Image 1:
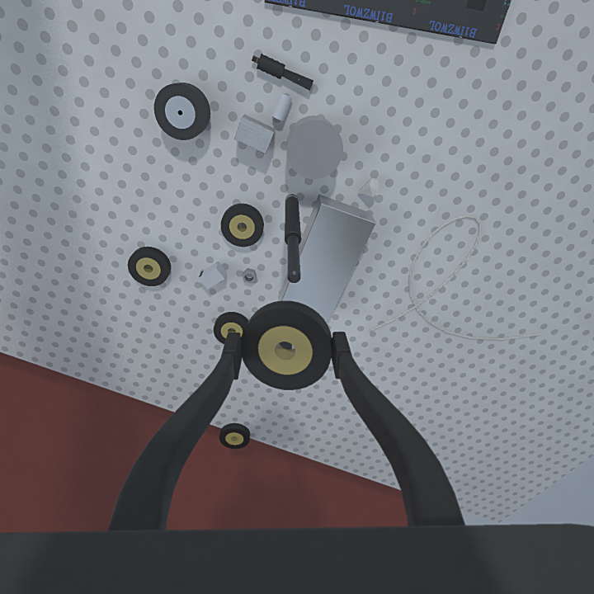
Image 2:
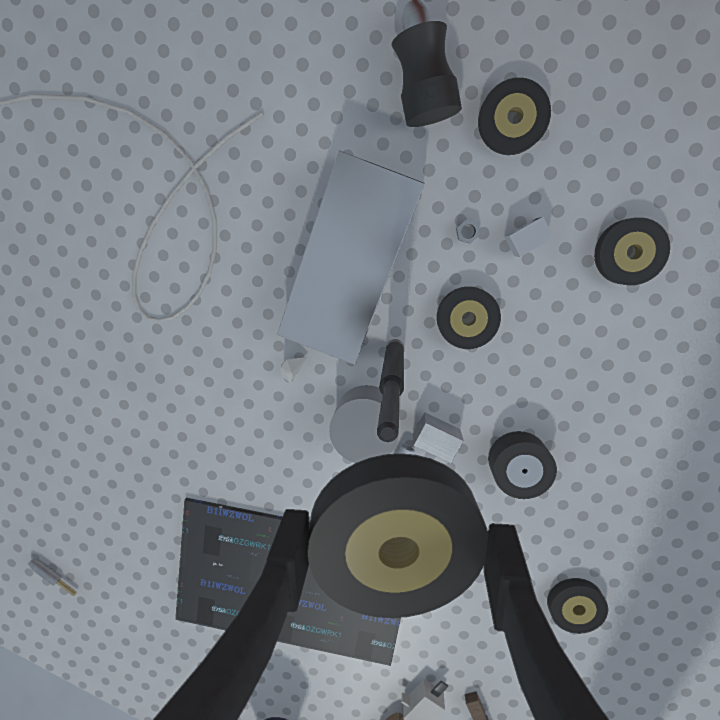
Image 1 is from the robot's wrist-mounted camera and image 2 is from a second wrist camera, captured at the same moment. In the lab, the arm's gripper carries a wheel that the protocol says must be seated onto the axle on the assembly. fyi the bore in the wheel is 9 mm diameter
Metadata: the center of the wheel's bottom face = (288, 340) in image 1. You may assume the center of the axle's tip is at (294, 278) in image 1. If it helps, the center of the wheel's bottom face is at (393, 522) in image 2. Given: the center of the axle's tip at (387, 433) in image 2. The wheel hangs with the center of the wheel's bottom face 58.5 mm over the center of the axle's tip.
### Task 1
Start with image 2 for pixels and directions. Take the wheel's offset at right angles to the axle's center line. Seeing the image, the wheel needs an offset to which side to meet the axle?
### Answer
The left
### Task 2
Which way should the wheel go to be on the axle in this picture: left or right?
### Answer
left
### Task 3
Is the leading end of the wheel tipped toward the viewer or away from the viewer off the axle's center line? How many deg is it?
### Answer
toward, 9 deg
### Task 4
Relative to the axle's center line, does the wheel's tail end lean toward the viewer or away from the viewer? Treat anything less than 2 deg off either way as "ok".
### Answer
away
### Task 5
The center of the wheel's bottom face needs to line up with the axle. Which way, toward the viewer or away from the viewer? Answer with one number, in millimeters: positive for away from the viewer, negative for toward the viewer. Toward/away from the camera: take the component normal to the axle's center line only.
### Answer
1
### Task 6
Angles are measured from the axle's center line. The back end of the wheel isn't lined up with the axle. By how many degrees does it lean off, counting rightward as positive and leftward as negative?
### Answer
+9°
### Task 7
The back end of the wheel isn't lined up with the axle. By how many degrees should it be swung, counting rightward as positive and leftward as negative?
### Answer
-9°
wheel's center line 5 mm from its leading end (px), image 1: (286, 346)
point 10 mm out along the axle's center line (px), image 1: (294, 286)
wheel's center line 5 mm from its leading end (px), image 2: (396, 537)
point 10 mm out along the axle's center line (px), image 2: (386, 444)
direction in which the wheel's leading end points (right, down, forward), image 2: [-0.04, -0.38, 0.93]
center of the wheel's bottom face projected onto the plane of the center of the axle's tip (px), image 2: (397, 431)
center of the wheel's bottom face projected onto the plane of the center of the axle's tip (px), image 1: (288, 279)
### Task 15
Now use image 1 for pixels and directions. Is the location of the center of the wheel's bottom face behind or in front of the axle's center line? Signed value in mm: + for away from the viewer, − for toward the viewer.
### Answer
1
